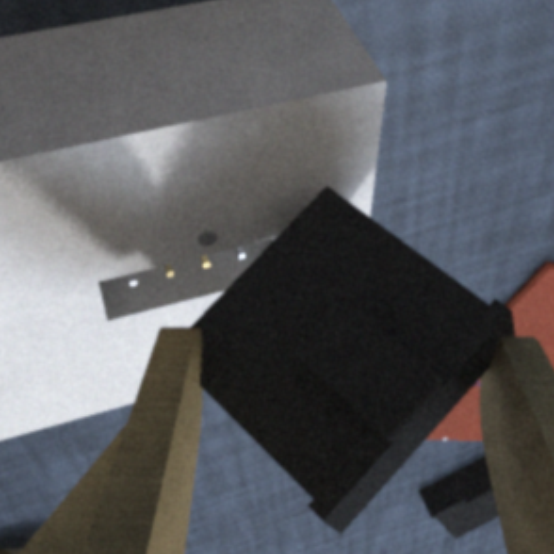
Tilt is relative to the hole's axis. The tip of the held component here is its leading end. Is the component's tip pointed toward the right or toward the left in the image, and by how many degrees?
Toward the left, 23°
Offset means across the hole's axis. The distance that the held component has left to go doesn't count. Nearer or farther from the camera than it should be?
nearer
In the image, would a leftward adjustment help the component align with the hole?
Yes
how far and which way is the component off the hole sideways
5 mm right
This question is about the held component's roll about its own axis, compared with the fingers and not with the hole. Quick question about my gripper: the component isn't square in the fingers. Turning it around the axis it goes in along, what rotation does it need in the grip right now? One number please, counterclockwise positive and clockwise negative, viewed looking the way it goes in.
-23°
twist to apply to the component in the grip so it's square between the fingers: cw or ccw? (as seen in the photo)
cw
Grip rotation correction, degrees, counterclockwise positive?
-23°
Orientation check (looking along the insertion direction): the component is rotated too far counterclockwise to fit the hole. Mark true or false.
True
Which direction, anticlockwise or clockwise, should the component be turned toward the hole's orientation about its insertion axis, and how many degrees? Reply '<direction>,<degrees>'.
clockwise,22
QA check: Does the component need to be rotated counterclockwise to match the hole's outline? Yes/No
No
